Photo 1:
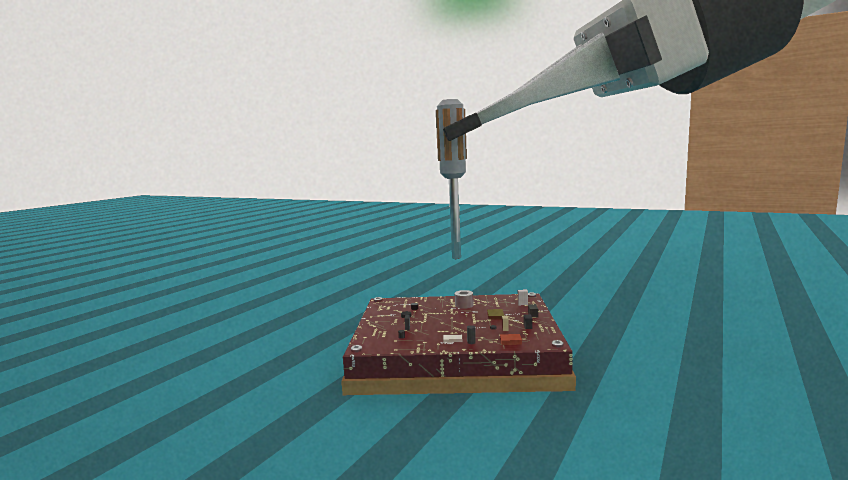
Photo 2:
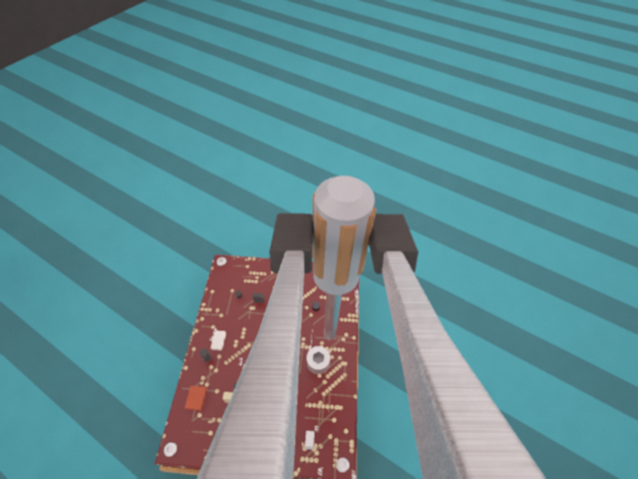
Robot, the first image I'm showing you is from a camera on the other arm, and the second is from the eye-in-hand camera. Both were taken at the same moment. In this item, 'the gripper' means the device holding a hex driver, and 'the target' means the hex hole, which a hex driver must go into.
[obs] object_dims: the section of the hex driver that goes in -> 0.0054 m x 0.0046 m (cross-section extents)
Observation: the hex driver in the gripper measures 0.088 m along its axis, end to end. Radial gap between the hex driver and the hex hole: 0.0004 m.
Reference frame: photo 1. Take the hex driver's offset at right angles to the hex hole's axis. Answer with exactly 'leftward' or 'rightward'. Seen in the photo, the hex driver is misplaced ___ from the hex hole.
leftward
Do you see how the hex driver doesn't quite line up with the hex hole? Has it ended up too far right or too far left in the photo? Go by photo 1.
It's ended up too far left.
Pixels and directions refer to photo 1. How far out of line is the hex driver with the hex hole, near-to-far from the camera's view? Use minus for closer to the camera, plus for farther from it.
+4 mm
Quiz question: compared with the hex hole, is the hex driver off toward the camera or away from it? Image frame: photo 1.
Away from it
